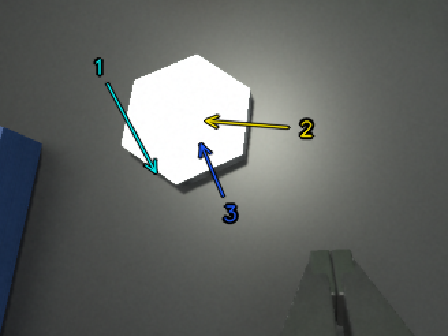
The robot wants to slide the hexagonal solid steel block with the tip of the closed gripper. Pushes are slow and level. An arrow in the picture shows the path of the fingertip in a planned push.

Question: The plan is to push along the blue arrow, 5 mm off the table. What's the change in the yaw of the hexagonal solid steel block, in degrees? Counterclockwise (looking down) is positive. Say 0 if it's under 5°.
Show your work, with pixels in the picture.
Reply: The push goes from (223, 196) to (201, 144).
In the picture, it goes mostly up.
The center of mass is at (189, 119).
The push's line passes through the center of mass.
Pushing up, through the center of mass, slides it with almost no turn.
Answer: 0
